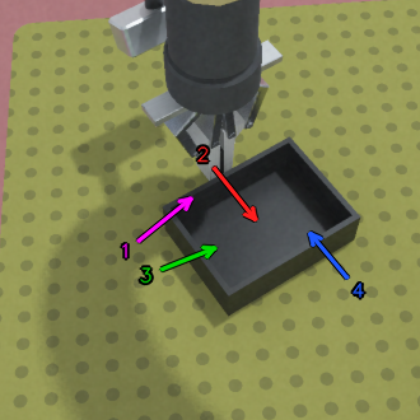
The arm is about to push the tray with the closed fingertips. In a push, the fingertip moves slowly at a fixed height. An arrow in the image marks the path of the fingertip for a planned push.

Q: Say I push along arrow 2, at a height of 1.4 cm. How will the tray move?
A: It slides along with almost no turn.
